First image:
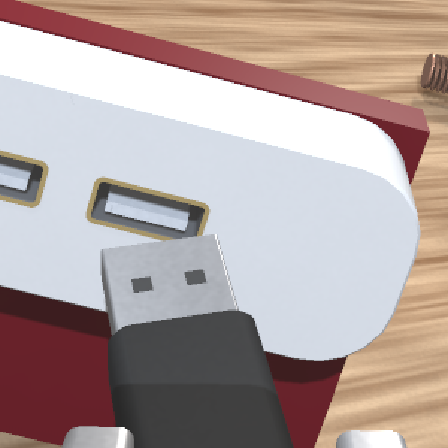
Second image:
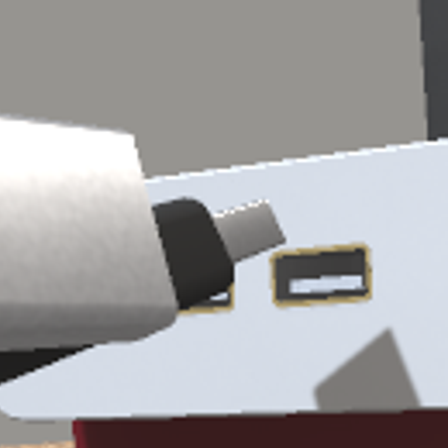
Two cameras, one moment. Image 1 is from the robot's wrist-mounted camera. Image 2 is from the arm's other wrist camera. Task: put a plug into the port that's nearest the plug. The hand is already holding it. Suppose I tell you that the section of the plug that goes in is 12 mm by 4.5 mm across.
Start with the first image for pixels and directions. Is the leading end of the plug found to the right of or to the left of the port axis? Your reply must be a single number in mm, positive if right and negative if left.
+1.9

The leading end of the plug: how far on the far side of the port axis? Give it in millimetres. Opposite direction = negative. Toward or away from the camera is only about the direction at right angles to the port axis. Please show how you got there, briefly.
The first image: tip at (158, 255), port at (147, 212)
The second image: tip at (223, 242), port at (320, 275)
Let g be the gap along the axis, d the offset away from the first image's camera, and s the offset to the right in the first image
s ≈ 1.9 mm
In the first image it looks 4.1 mm out along the axis: 0.48 g + 0.88 d - 0.01 s = 4.1
In the second image it looks 8.6 mm out along the axis: 0.67 g - 0.13 d - 0.73 s = 8.6
Solving: g = 14.3 mm, d = -3.1 mm
So: -3.1

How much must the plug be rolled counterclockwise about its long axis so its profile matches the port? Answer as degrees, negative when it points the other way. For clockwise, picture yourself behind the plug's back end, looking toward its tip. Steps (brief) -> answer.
Across its tip, its midline runs from (100, 263) to (215, 247)
Matched to the port, that would run from (102, 252) to (213, 258)
So it's rolled about 15° counterclockwise
So: -15

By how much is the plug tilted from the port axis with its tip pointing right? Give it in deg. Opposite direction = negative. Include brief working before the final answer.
Tip at (158, 255)
20 mm back along its center line: (197, 415)
If it were straight, that would be at (143, 373)
The difference has a component of 59.8 px right
At about 11.27 px/mm, that's 59.8 / 11.27 = 5.3 mm
Its back end leans asin(5.3 / 20) = 15° that way, so its tip points left
So: -15

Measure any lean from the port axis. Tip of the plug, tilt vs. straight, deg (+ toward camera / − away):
14°

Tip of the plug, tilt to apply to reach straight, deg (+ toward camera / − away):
-14°
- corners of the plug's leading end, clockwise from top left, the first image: (100, 247), (216, 232), (215, 263), (101, 279)
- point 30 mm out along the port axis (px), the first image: (123, 372)
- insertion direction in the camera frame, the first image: [0.01, -0.33, 0.95]
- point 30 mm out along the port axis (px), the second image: (70, 282)
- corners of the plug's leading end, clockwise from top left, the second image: (159, 243), (267, 197), (288, 241), (180, 286)
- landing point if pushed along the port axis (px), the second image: (328, 242)
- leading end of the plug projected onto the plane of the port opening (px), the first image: (167, 190)
